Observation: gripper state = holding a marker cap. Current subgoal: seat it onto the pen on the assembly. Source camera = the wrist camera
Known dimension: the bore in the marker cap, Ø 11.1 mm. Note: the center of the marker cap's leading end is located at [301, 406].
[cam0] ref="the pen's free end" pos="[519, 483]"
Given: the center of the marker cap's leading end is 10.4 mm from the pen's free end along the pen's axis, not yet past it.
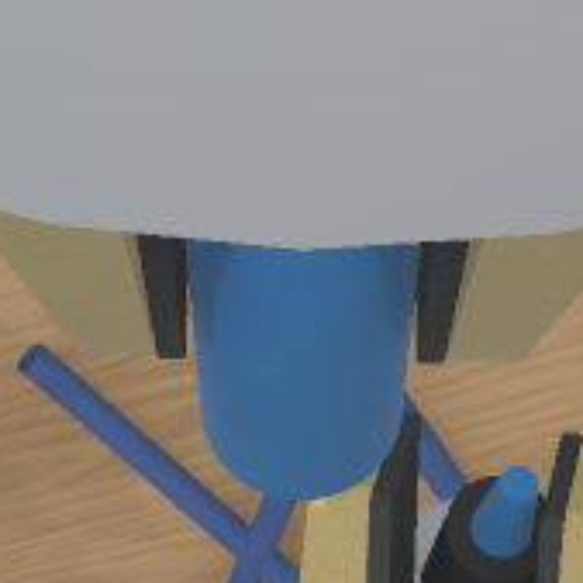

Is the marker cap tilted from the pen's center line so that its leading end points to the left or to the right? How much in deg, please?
2.8° right
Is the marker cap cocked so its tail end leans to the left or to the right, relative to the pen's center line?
Left
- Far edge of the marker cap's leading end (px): [327, 316]
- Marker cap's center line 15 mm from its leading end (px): [302, 324]
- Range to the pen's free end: 19.3 cm
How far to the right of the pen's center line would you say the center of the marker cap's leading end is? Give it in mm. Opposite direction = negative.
-16.6
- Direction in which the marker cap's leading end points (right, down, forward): [-0.01, 0.37, 0.93]
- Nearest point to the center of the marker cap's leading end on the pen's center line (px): [538, 435]
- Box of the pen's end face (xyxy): [500, 465, 538, 502]
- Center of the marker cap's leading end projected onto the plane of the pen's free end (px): [293, 456]
